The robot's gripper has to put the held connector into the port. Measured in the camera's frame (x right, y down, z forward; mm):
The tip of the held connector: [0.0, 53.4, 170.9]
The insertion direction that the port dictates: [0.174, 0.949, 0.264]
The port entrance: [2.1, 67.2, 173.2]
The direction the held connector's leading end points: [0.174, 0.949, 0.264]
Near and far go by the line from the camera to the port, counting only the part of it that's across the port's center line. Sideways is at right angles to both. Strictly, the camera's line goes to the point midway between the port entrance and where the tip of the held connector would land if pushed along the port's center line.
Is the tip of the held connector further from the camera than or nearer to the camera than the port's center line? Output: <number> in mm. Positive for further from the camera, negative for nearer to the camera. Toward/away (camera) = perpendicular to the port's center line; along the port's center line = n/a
1

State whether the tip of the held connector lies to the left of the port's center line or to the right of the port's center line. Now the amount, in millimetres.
1 mm right

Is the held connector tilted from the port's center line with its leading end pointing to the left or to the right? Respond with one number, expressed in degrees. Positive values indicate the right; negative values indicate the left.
0
